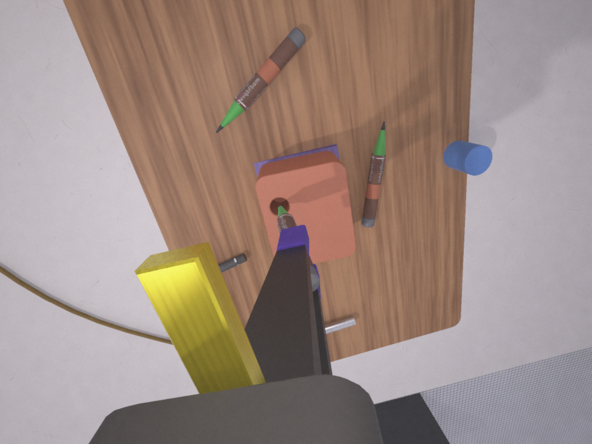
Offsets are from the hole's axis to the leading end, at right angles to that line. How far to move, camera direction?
2 mm away from the camera.
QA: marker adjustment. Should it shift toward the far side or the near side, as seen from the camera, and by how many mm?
Far side, 2 mm
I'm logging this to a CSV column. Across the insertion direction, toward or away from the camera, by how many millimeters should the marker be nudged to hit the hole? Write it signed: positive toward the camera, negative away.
-2
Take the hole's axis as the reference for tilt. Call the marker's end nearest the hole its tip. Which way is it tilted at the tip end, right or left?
left
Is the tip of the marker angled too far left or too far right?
Too far left
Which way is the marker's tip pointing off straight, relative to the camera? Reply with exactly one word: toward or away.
toward
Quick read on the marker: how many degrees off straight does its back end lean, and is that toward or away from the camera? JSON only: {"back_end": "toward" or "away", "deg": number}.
{"back_end": "away", "deg": 4}
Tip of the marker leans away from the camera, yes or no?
No
